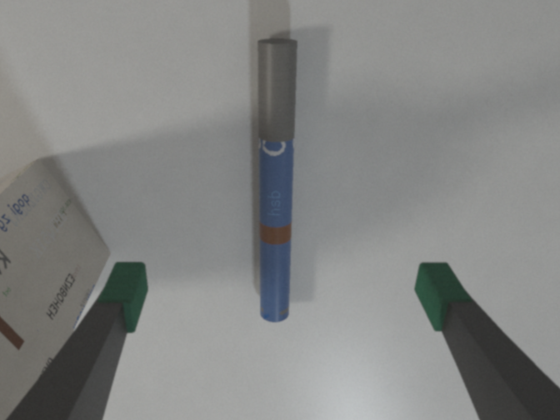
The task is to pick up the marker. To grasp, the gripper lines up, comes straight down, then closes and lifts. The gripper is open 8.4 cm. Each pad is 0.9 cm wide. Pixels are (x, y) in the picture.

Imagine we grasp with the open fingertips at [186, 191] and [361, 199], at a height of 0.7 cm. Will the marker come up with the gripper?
Yes.
